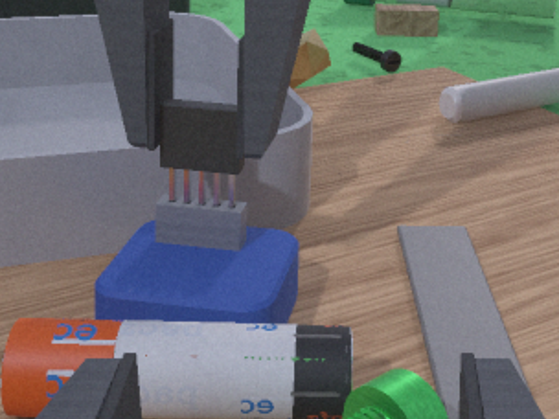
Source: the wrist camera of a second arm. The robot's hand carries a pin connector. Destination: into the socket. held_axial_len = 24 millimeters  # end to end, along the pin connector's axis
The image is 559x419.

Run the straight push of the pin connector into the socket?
Yes. It's lined up and straight, so push it straight in.

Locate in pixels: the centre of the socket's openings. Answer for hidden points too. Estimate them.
(201, 203)

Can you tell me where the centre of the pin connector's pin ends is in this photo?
(201, 202)

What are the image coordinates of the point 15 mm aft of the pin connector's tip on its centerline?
(202, 141)

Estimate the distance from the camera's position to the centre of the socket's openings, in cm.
24.3 cm

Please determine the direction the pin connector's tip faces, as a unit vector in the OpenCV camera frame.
[-0.05, 0.96, 0.26]

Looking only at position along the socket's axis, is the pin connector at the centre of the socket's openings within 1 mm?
Yes

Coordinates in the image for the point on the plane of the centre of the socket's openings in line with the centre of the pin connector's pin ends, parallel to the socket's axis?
(201, 203)

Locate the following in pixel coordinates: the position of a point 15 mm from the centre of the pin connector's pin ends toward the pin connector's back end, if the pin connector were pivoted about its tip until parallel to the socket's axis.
(202, 141)
